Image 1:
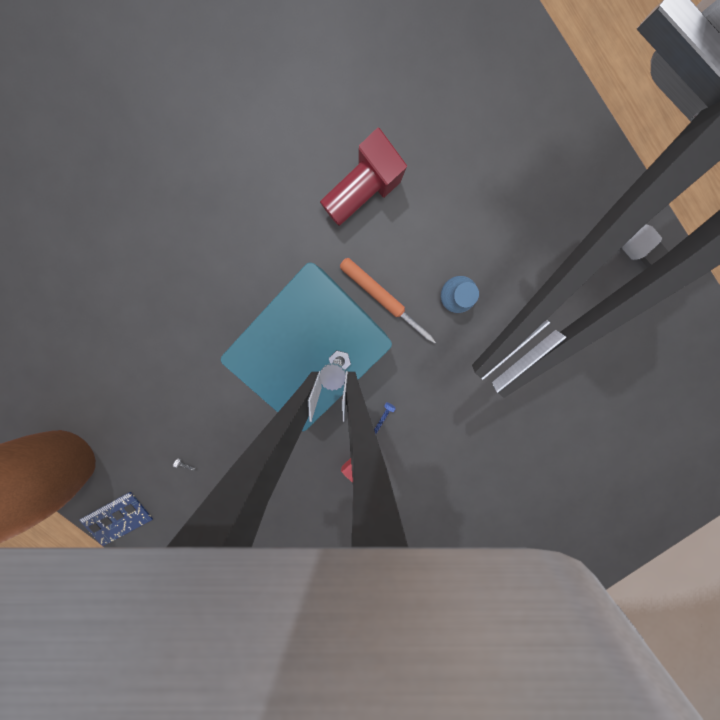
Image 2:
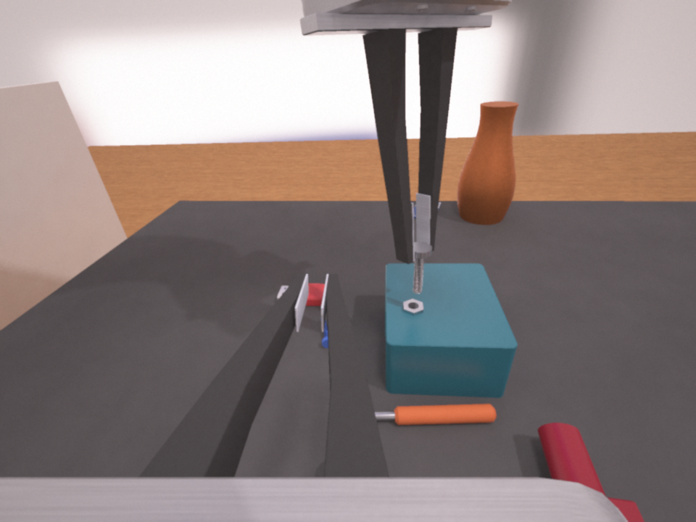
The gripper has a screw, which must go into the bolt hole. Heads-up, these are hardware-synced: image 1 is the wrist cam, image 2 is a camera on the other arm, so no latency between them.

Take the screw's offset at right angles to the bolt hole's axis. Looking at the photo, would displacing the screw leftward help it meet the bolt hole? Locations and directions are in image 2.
Yes
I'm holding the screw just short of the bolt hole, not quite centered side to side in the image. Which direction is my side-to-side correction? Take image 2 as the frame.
Leftward.
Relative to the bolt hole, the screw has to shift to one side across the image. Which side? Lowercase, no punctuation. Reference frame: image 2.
left
